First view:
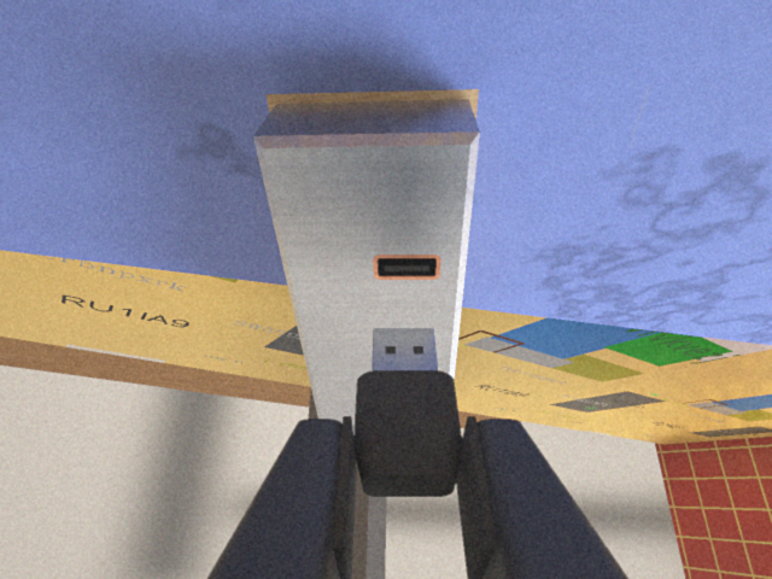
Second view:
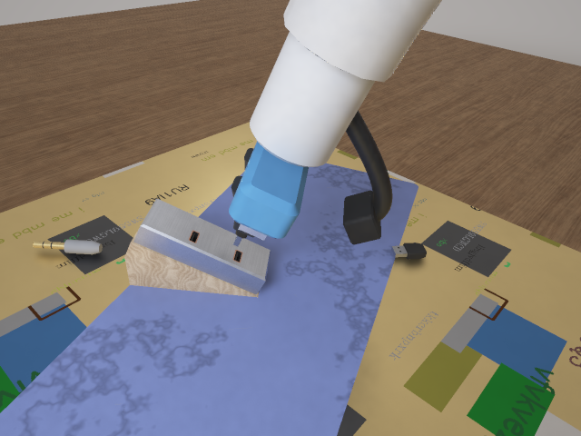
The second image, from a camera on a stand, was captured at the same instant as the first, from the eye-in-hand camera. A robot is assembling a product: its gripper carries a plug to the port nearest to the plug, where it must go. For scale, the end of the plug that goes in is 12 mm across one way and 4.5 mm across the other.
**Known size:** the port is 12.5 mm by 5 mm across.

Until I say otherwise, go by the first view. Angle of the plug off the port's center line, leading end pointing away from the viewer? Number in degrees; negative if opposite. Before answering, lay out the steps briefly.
Leading end at (403, 335)
30 mm back along its center line: (408, 485)
If it were straight, that would be at (401, 481)
The difference has a component of 4.4 px away from the viewer
At about 3.21 px/mm, that's 4.4 / 3.21 = 1.4 mm
Its rear end leans asin(1.4 / 30) = 3° that way, so its leading end points toward the viewer
Final answer: -3

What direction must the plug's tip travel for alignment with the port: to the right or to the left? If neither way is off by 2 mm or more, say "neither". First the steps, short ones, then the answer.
Leading end at (403, 335), port at (406, 267)
Gap along the axis ≈ 13.3 mm
Pushed straight in, it lands at (403, 291)
Its miss has a component of 2.9 px to the left
Scale that way ≈ 4.58 px/mm
Offset = 2.9 / 4.58 = 0.6 mm
Final answer: neither

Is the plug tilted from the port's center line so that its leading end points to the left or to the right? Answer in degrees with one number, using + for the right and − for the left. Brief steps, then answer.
Leading end at (403, 335)
30 mm back along its center line: (408, 485)
If it were straight, that would be at (401, 481)
The difference has a component of 7.7 px to the right
At about 6.71 px/mm, that's 7.7 / 6.71 = 1.1 mm
Its rear end leans asin(1.1 / 30) = 2° that way, so its leading end points to the left
Final answer: -2

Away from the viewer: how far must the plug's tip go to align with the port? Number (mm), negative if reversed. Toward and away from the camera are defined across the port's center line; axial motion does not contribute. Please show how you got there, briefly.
The first view: leading end at (403, 335), port at (406, 267)
The second view: leading end at (237, 241), port at (237, 256)
Let g be the gap along the axis, d the offset away from the first view's camera, and s the offset to the right in the first view
s ≈ -0.6 mm
In the first view it looks 13.5 mm out along the axis: 0.61 g + 0.8 d = 13.5
In the second view it looks 9.9 mm out along the axis: 0.77 g - 0.11 d - 0.63 s = 9.9
Solving: g = 13.3 mm, d = 6.7 mm
Final answer: -6.7

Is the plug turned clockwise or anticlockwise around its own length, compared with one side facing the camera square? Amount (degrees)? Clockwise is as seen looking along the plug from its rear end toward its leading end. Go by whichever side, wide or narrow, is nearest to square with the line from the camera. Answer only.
3° clockwise

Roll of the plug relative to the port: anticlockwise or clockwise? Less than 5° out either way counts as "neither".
neither

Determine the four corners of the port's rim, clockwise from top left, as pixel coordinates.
(376, 258), (436, 257), (435, 276), (378, 276)

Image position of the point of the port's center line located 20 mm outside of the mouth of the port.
(406, 335)

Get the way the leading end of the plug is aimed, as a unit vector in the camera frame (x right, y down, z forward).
[0.00, -0.68, 0.73]

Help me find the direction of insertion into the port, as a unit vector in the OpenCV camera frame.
[0.04, -0.64, 0.76]

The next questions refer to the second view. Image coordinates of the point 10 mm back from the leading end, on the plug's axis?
(241, 232)

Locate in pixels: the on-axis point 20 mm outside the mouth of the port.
(247, 239)

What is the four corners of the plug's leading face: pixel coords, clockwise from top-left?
(236, 235), (241, 237), (237, 247), (232, 244)

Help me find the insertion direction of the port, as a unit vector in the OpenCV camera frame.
[-0.46, 0.71, 0.53]

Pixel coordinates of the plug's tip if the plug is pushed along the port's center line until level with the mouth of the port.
(230, 252)
